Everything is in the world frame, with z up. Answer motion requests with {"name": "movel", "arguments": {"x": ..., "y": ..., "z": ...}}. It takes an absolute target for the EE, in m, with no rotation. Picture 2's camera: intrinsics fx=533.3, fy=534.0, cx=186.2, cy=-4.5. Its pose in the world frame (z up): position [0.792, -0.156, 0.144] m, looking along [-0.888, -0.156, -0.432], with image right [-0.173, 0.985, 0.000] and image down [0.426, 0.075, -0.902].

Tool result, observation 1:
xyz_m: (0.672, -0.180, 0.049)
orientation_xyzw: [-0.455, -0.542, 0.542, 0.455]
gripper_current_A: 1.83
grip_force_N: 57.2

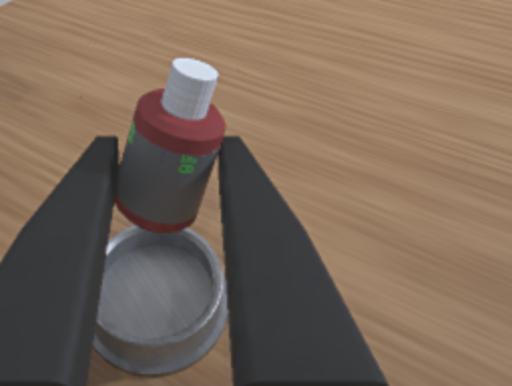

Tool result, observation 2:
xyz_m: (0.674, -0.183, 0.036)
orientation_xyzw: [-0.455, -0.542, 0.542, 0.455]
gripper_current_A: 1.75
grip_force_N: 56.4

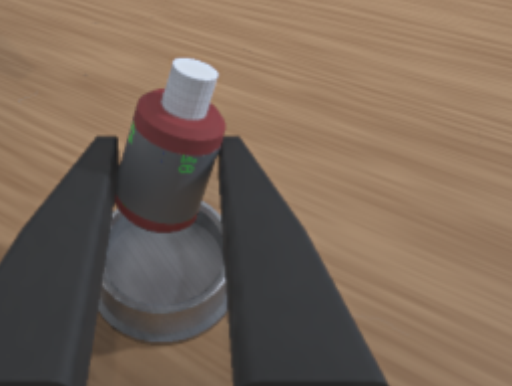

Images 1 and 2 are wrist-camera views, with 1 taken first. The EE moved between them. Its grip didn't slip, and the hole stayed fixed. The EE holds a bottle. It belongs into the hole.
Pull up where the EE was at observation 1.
(0.672, -0.180, 0.049)
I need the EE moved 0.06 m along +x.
{"name": "movel", "arguments": {"x": 0.734, "y": -0.183, "z": 0.036}}
